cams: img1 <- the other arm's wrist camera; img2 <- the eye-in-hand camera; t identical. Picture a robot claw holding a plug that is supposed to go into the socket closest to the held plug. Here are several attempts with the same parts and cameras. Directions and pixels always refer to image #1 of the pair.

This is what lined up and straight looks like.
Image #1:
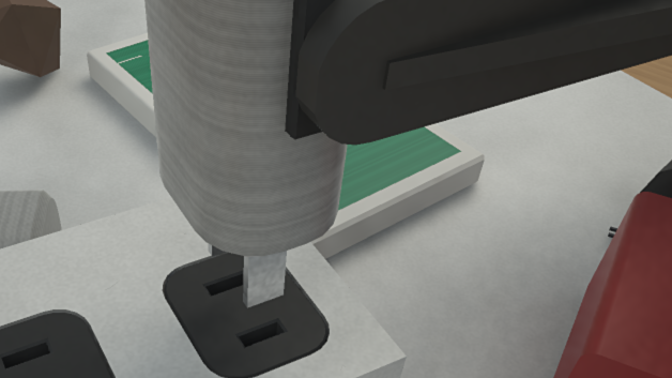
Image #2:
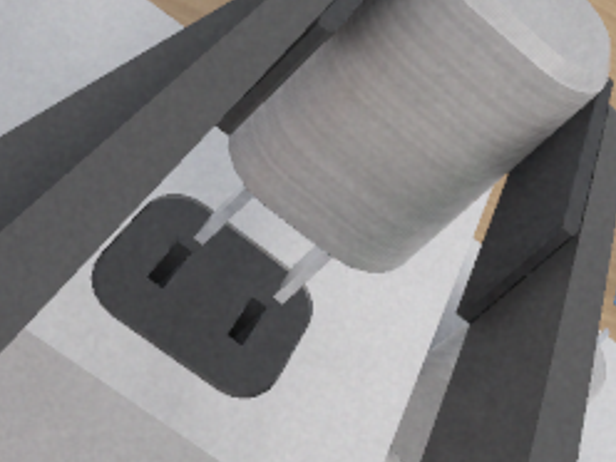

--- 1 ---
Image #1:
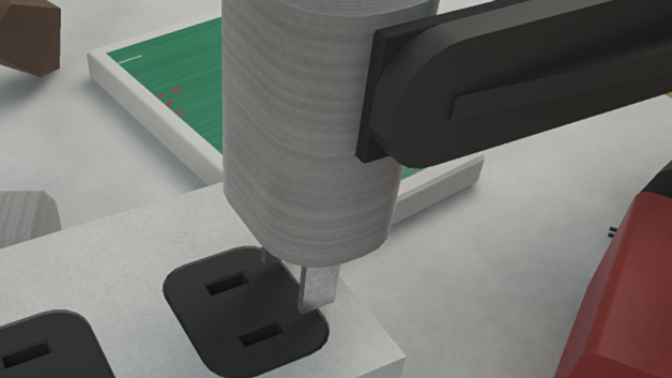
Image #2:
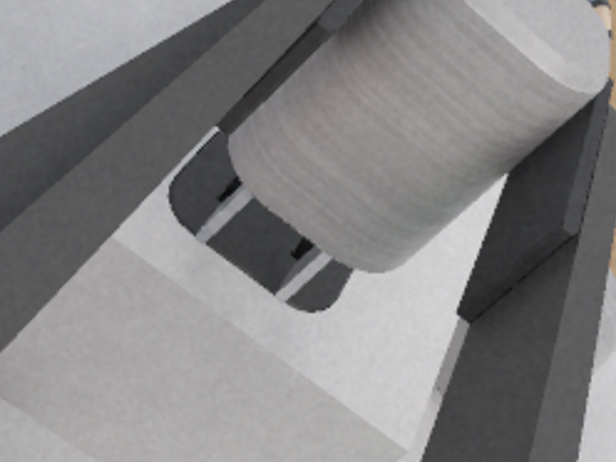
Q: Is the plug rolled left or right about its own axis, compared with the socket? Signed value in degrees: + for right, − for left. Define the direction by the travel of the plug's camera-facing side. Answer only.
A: 0
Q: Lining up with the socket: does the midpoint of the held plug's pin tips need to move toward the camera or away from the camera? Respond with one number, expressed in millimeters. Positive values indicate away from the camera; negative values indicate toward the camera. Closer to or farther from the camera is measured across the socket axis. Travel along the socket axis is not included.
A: -5.2
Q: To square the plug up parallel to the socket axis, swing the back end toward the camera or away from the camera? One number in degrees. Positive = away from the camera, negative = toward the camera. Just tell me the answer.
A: 0
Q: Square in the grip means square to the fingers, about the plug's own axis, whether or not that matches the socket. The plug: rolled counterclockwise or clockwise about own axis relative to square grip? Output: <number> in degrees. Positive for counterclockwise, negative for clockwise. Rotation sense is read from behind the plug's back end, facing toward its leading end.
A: 0
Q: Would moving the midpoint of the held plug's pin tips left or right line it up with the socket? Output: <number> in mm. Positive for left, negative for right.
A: +8.7
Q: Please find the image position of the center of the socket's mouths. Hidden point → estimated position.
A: [243, 307]
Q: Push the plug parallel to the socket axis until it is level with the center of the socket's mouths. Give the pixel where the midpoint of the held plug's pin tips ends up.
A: [296, 287]

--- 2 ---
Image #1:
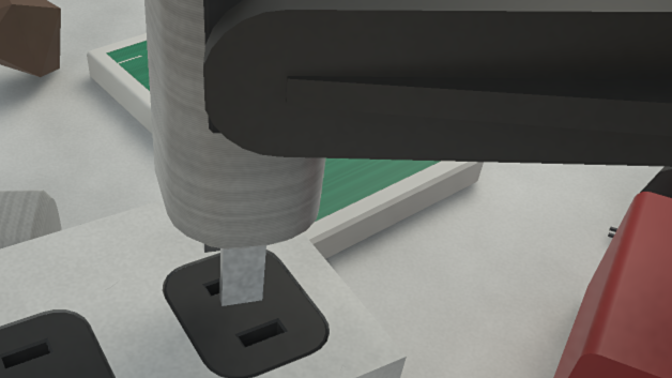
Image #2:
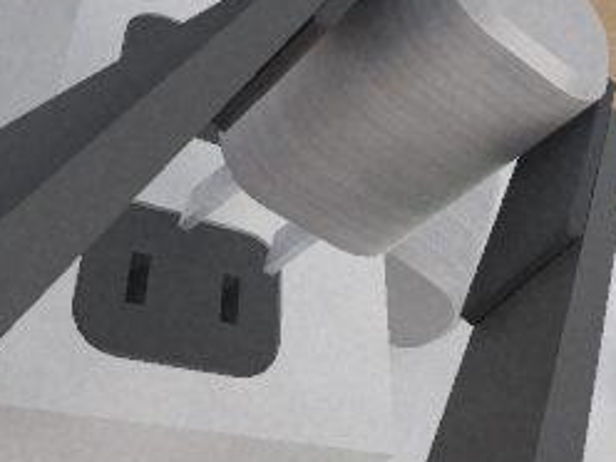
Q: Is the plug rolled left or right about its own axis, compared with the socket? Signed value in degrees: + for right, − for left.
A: -13
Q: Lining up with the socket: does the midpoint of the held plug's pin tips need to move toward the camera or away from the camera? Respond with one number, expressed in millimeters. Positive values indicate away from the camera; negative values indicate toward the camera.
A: +1.2
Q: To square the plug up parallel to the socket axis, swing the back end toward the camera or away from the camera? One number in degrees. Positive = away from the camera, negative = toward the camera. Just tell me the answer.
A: -3
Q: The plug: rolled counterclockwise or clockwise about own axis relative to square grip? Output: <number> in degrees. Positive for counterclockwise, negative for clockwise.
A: +15
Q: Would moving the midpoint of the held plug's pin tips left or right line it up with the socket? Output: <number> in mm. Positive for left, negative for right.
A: -2.1
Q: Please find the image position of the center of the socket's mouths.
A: [243, 307]
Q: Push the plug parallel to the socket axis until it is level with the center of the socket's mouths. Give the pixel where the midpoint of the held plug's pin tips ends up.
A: [231, 312]

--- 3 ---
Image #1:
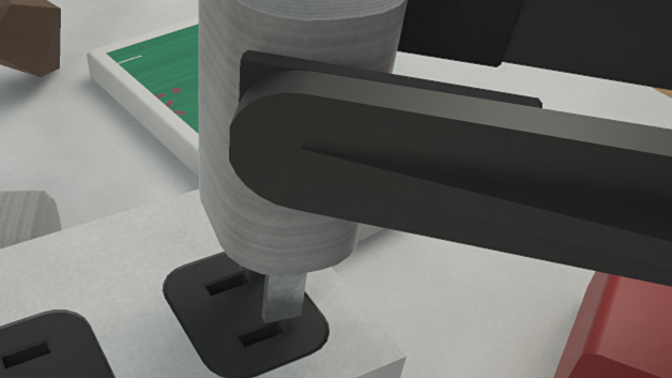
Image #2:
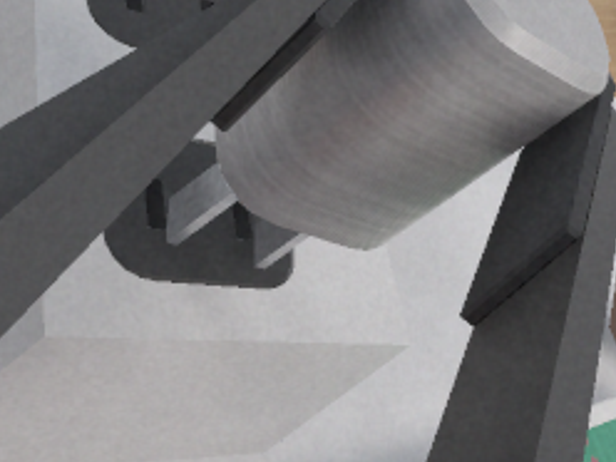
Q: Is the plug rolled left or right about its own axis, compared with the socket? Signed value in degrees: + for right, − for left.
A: -9
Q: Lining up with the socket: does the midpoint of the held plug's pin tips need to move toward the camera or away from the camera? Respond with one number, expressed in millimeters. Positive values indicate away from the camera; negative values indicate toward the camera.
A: -2.7
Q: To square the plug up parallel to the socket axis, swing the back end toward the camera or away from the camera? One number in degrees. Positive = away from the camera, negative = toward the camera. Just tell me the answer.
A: -1
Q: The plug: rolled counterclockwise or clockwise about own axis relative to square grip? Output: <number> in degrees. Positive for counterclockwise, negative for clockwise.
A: +31
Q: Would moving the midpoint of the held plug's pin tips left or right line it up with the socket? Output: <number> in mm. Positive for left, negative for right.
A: +4.1
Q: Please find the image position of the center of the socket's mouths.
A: [243, 307]
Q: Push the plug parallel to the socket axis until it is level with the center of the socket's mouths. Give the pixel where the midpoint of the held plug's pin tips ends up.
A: [268, 296]
